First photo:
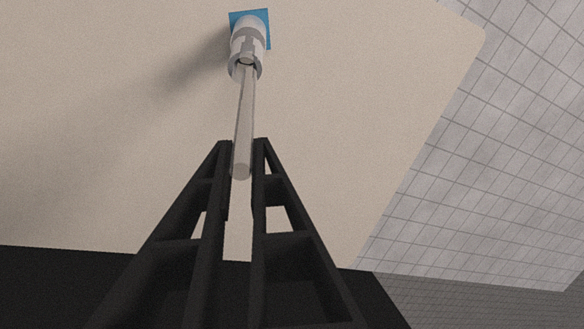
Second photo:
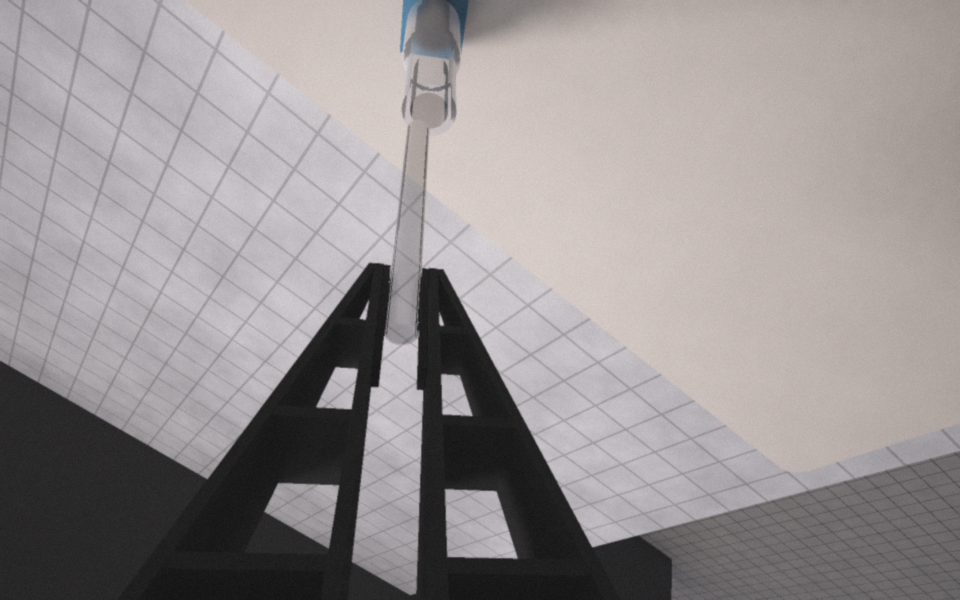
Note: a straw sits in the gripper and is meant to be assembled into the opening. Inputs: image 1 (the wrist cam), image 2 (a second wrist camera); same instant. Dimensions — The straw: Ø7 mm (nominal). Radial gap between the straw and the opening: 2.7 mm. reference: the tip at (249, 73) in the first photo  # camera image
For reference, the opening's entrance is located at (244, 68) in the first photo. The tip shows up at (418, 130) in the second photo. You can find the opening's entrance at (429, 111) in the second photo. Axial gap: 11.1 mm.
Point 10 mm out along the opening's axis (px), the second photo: (428, 126)
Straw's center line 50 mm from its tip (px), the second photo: (409, 229)
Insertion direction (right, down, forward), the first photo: [-0.06, -0.55, 0.84]
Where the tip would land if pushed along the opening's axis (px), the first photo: (250, 66)
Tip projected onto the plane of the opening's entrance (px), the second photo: (419, 113)

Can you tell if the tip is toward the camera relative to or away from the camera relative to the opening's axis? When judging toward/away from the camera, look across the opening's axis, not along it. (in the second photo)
Away

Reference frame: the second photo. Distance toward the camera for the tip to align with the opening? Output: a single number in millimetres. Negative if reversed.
1
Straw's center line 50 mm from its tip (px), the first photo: (245, 119)

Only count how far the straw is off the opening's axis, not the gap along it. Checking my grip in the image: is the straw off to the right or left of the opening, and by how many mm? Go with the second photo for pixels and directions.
Left, 3 mm

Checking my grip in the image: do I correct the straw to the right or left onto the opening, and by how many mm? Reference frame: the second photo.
Right, 3 mm
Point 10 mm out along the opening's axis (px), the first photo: (243, 75)
